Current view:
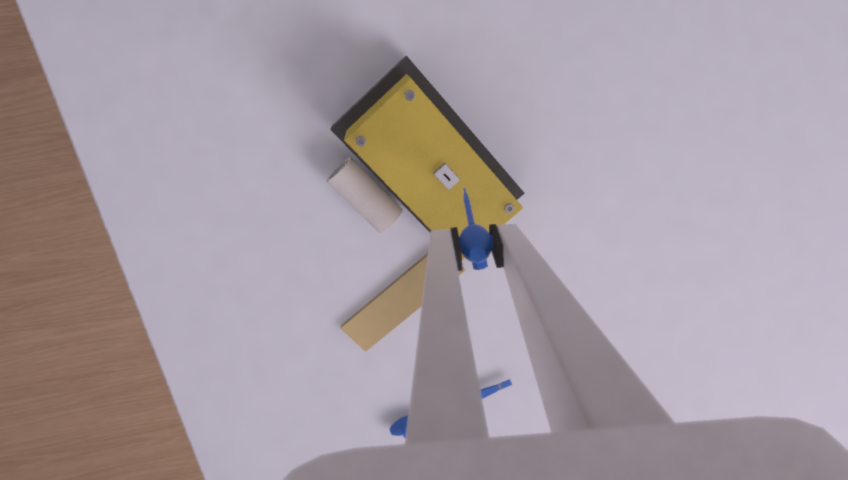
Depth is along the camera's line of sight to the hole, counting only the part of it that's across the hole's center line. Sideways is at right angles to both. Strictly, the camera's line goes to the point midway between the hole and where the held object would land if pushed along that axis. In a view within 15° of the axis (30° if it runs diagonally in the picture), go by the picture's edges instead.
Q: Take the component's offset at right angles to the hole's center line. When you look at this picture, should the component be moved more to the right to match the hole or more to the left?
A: left
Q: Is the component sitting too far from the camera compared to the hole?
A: Yes
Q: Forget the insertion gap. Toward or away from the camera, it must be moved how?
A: Toward the camera
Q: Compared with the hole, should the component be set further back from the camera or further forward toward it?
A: Further forward
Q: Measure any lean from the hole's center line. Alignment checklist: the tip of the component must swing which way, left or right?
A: left
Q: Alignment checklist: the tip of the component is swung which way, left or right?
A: right
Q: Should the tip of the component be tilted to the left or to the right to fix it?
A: The tip should be tilted to the left.
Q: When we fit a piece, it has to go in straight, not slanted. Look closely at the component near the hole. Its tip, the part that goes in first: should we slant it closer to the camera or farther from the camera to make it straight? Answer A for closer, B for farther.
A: A
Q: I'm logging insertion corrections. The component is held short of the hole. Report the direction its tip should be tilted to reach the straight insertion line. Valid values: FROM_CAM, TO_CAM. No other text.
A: TO_CAM
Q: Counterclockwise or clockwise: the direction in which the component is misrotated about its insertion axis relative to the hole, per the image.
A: clockwise
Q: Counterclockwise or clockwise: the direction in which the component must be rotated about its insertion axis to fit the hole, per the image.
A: counterclockwise
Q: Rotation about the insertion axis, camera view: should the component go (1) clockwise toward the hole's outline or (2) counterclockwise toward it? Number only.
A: 2
